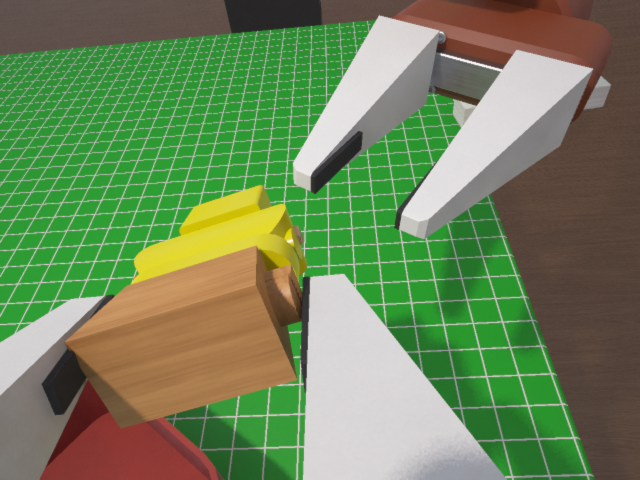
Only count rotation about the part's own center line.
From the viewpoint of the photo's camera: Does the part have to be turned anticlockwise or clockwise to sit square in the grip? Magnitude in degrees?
Clockwise, 13°
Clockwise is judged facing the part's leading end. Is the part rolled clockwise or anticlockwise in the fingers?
Clockwise
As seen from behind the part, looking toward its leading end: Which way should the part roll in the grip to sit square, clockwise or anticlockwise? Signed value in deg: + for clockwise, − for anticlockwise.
13
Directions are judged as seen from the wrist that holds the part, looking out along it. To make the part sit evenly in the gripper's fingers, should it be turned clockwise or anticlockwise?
Clockwise
